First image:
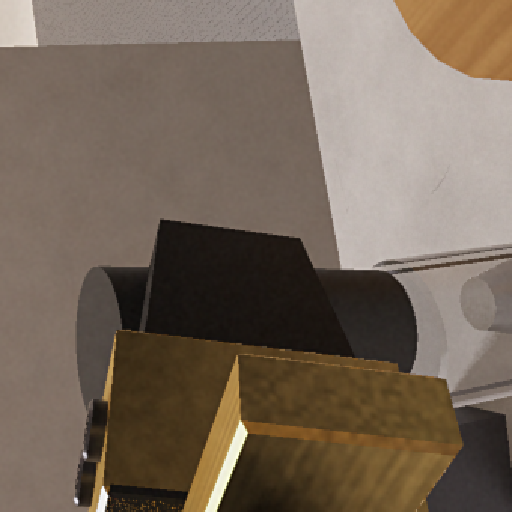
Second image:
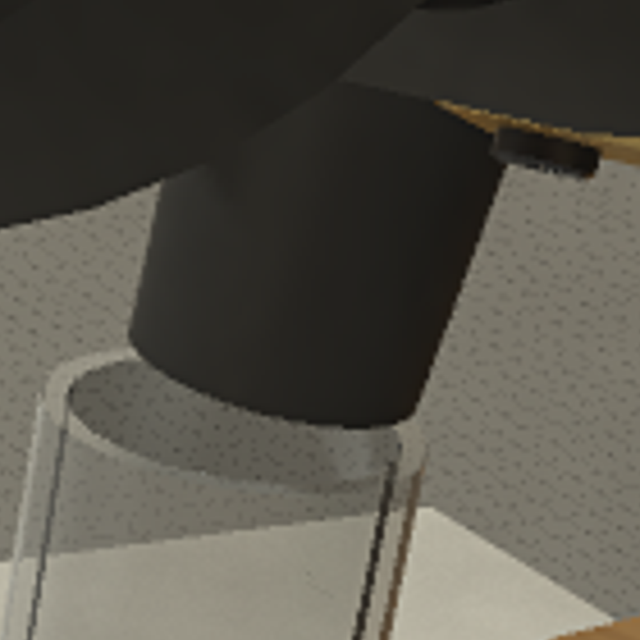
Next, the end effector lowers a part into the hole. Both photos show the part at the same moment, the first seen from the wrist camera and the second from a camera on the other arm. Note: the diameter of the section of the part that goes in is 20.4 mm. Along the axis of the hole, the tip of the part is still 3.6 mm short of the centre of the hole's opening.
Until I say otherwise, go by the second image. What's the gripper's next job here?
Tilt the part's back end 5° to the left, pivoting on its leading end. Shift the part 1.8 mm to the left. Then push it straight in.
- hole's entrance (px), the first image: [398, 337]
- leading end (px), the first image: [380, 329]
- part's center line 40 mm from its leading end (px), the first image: [130, 346]
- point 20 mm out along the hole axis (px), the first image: [282, 356]
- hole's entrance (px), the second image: [233, 418]
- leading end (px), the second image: [272, 367]
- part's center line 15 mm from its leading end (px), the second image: [341, 135]
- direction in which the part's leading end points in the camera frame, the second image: [-0.20, 0.87, 0.45]
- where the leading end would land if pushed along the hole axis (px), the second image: [262, 421]
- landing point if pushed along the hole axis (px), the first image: [399, 326]
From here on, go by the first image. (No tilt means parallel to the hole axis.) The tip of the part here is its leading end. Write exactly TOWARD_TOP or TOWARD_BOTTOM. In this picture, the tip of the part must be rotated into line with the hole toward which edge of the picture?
TOWARD_TOP
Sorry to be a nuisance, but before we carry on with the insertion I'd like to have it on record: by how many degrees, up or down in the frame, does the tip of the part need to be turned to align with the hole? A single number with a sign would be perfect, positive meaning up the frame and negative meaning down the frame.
+5°
